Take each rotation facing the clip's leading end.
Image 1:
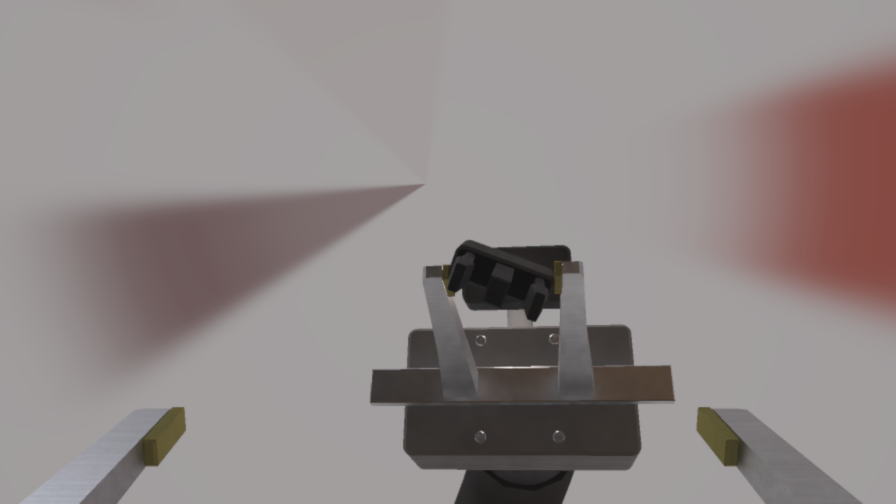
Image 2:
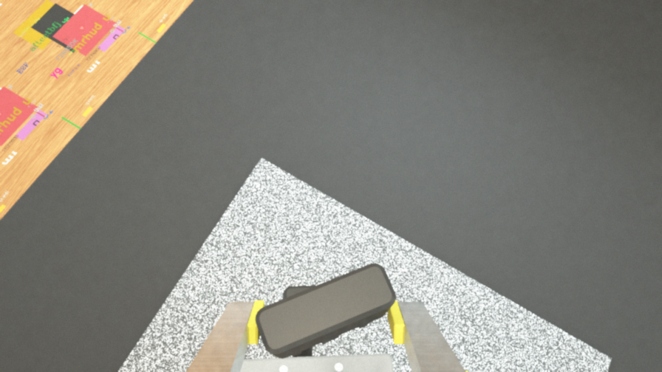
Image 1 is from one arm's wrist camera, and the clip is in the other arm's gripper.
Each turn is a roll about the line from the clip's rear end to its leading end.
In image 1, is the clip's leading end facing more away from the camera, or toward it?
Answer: toward
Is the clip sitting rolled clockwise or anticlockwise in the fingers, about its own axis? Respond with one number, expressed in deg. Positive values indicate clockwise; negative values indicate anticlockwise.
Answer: 22.1
